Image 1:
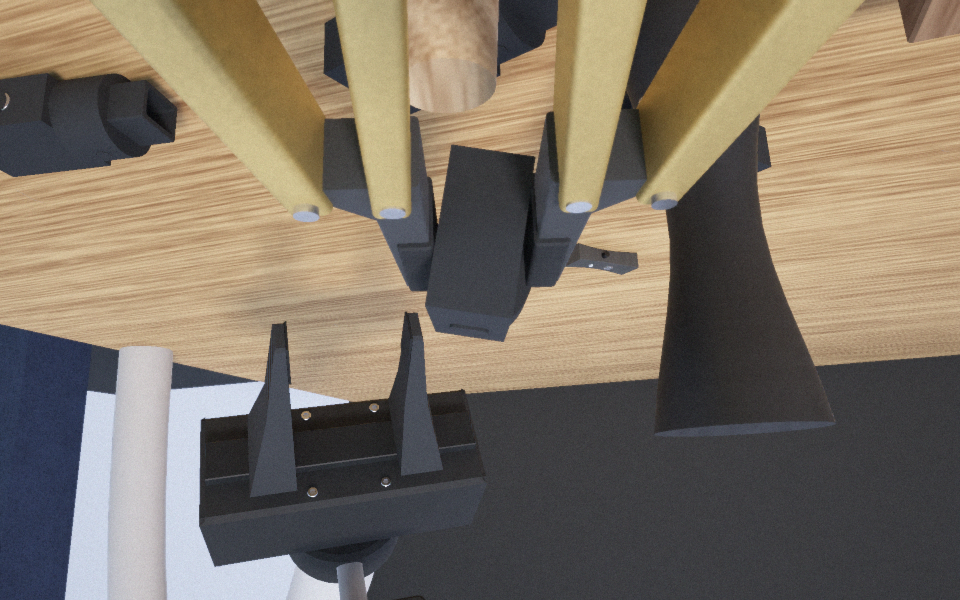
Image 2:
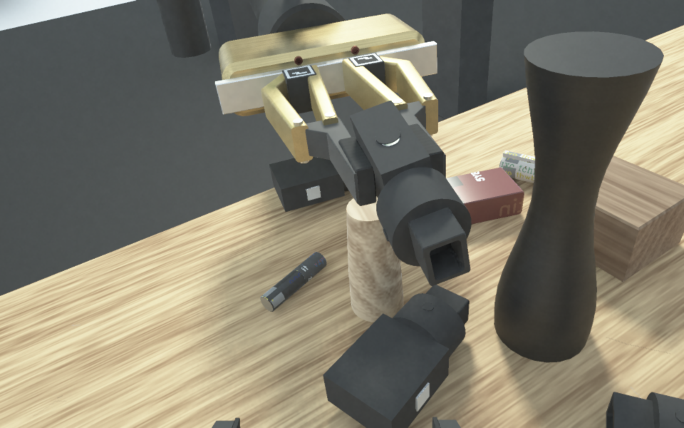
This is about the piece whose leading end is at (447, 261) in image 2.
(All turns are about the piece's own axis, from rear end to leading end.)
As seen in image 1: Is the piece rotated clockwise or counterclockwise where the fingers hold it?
Clockwise

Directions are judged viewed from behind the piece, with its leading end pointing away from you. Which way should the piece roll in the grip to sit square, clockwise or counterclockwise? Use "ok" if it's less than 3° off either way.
Counterclockwise

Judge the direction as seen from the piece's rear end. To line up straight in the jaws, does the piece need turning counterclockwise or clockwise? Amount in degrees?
Counterclockwise, 10.7°
